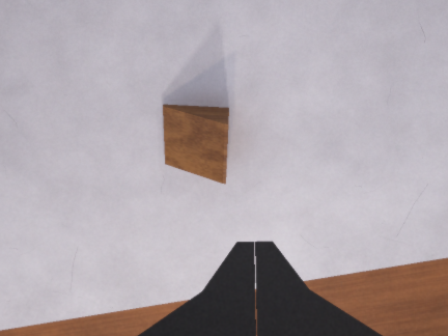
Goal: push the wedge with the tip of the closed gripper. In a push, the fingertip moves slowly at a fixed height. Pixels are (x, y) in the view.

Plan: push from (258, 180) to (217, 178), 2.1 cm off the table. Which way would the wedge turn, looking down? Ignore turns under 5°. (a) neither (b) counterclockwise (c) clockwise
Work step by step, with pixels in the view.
In the view, it goes mostly left.
The center of mass is at (203, 142). Projected to the push's height, it's at (202, 150).
The push's line passes below the center of mass.
Pushing left, below the center of mass, turns it clockwise.
Answer: c
